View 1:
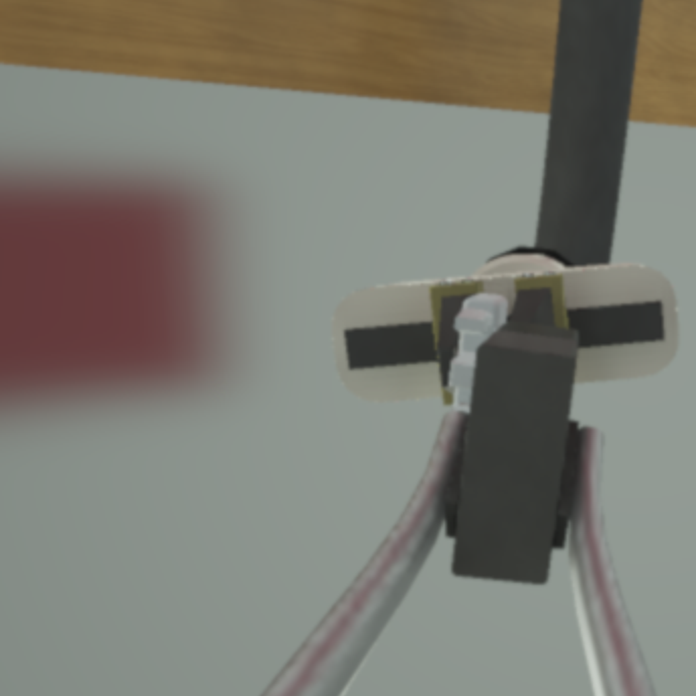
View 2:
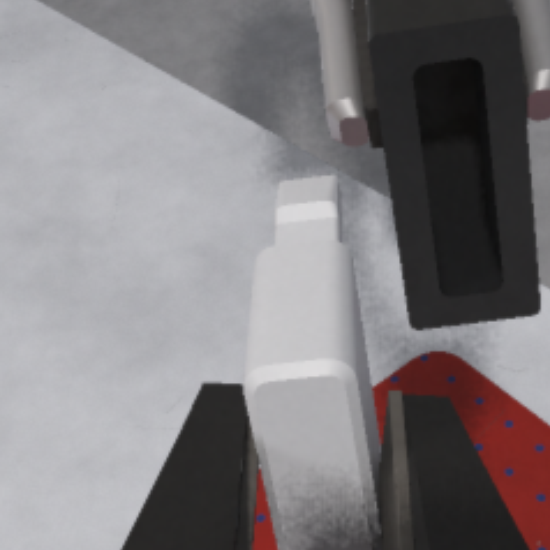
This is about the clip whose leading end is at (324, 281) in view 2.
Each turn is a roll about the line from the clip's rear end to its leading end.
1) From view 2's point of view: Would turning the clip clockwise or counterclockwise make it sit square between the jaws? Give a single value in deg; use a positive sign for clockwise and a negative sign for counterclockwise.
12
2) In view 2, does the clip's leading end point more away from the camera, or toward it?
away
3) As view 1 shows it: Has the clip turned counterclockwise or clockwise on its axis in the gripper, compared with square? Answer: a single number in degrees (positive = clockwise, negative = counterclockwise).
12
